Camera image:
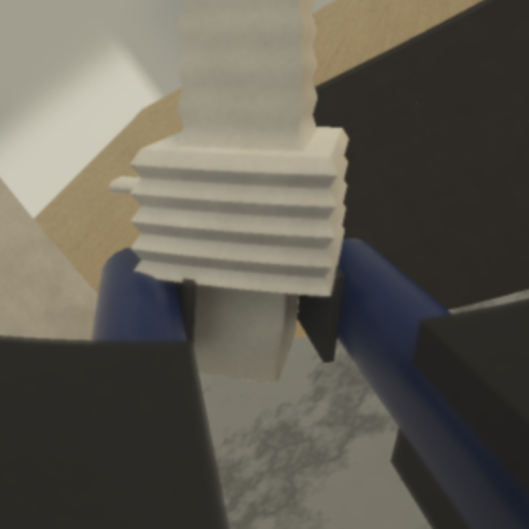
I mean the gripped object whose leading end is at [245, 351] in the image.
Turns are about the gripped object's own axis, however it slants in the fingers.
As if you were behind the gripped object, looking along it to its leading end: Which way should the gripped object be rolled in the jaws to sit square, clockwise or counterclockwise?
Counterclockwise

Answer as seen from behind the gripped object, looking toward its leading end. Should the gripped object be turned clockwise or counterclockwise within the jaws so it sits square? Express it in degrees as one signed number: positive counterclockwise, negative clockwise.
23

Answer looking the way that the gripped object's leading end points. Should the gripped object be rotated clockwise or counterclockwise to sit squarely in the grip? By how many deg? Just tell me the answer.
Counterclockwise, 23 deg
